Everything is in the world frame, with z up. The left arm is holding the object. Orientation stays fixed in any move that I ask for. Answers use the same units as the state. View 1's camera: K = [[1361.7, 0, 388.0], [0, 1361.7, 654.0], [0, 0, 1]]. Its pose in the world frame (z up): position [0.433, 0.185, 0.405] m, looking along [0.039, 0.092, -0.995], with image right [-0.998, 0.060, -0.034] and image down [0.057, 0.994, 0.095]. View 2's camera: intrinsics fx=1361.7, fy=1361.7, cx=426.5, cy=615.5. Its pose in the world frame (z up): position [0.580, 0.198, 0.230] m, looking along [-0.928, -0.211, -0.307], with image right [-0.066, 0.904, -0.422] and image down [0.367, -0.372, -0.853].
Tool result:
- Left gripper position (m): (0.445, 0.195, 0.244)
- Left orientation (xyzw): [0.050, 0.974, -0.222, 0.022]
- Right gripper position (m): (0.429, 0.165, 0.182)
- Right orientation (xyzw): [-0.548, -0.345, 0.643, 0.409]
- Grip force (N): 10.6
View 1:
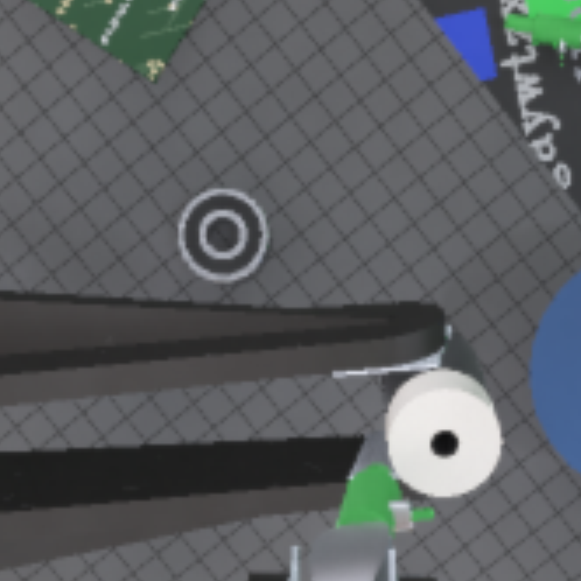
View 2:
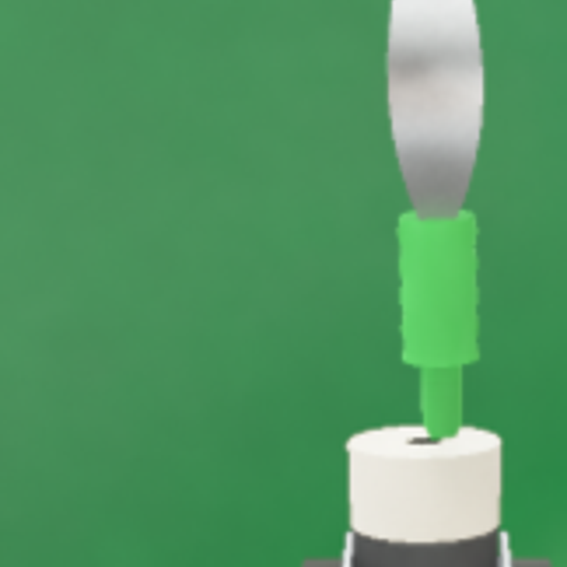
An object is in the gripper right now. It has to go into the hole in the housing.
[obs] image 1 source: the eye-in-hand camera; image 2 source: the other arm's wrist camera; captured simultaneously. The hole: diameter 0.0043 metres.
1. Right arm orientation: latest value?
[-0.548, -0.345, 0.643, 0.409]
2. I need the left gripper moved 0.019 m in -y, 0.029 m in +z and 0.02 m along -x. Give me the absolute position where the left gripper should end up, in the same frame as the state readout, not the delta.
(0.425, 0.176, 0.273)
